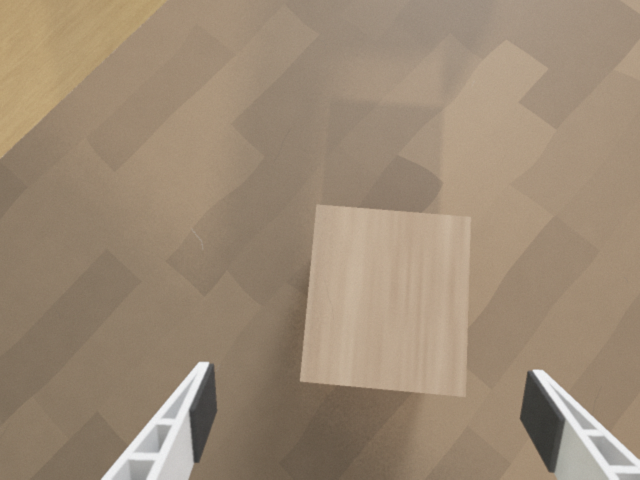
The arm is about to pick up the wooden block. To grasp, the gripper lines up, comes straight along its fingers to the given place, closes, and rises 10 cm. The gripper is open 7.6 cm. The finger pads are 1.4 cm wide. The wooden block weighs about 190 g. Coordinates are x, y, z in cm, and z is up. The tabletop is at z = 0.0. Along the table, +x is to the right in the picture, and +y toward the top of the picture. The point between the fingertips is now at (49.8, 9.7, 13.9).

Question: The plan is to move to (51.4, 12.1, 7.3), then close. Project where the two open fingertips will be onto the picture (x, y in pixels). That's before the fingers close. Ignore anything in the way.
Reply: (298, 307) and (494, 311)

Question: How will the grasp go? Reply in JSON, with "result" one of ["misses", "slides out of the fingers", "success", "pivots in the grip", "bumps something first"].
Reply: {"result": "success"}

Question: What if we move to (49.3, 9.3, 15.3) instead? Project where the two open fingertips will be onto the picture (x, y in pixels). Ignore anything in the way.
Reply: (180, 415) and (530, 424)

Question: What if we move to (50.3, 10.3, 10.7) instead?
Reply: (257, 357) and (500, 363)

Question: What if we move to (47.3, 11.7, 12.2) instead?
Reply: (147, 311) and (407, 316)

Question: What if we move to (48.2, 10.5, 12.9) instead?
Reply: (169, 353) and (448, 359)

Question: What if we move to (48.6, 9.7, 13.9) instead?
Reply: (171, 387) and (477, 394)

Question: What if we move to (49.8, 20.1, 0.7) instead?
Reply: (277, 171) and (414, 173)
